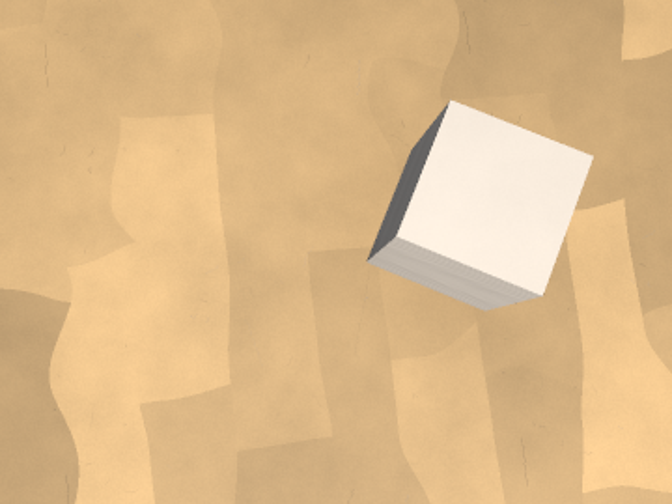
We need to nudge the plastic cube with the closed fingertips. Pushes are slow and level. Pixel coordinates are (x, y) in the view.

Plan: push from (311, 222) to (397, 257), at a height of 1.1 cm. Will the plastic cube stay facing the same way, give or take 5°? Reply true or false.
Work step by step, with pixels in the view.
In the view, it goes mostly right.
The center of mass is at (469, 214). Projected to the push's height, it's at (456, 223).
The push's line passes below the center of mass.
Pushing right, below the center of mass, turns it counterclockwise.
Answer: false
